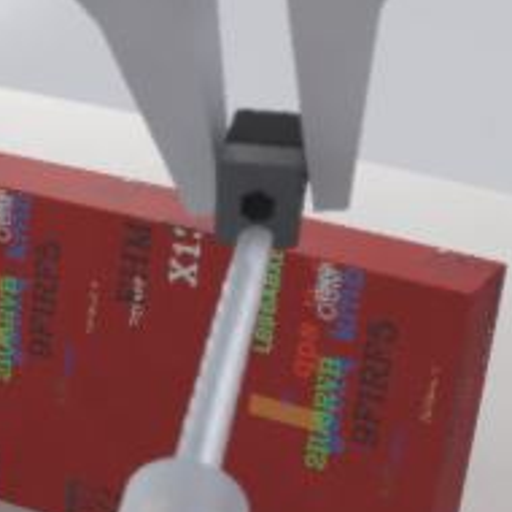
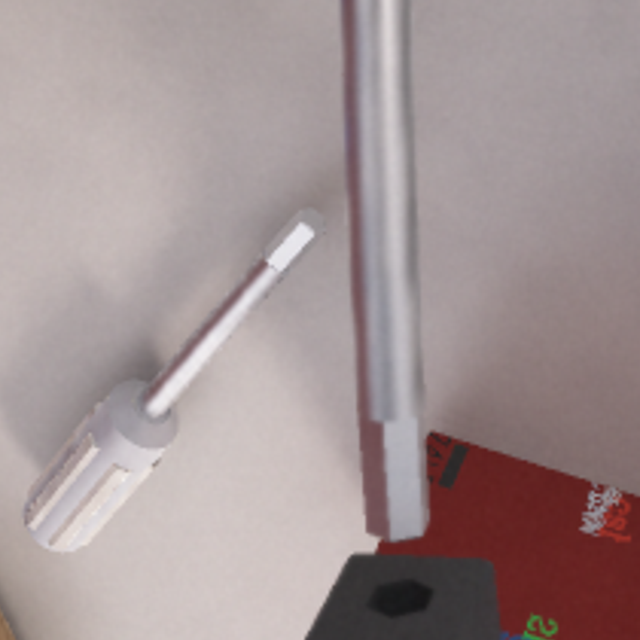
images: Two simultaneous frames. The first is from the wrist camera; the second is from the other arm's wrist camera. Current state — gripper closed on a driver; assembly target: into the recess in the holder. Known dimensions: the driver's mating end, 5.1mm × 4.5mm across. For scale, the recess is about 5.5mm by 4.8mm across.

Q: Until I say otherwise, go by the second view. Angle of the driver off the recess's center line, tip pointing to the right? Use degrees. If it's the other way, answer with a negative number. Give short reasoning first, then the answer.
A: Tip at (398, 530)
30 mm back along its center line: (379, 143)
If it were straight, that would be at (352, 153)
The difference has a component of 28.3 px to the right
At about 14.35 px/mm, that's 28.3 / 14.35 = 2.0 mm
Its tail end leans asin(2.0 / 30) = 4° that way, so its tip points to the left
Final answer: -4
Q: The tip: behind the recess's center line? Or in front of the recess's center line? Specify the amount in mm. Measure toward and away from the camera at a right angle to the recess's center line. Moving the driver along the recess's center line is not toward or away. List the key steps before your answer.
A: The second view: tip at (398, 530), recess at (400, 598)
The first view: tip at (257, 239), recess at (257, 206)
Let g be the gap along the axis, d the offset away from the second view's camera, and s the offset to the right in the second view
s ≈ 0.6 mm
In the second view it looks 5.2 mm out along the axis: 0.84 g + 0.54 d = 5.2
In the first view it looks 4.5 mm out along the axis: 0.42 g + 0.79 d + 0.45 s = 4.5
Solving: g = 4.2 mm, d = 3.1 mm
Final answer: 3.1 mm behind
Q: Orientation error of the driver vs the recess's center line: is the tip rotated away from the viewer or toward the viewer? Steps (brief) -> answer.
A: If it were straight, the driver would be seen about 60° from end-on
It's seen about 64° from end-on
Its tail end leans 64 - 60 = 4° away from the viewer, so its tip points toward the viewer
Final answer: toward
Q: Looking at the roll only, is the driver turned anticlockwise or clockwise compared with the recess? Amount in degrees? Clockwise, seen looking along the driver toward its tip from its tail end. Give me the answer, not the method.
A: 3° anticlockwise
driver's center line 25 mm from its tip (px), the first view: (229, 341)
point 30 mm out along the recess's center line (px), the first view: (233, 306)
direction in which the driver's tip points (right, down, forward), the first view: [0.04, -0.61, 0.79]
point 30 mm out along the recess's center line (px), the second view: (352, 226)
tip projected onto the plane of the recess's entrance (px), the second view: (404, 575)
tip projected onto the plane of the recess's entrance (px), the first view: (259, 227)
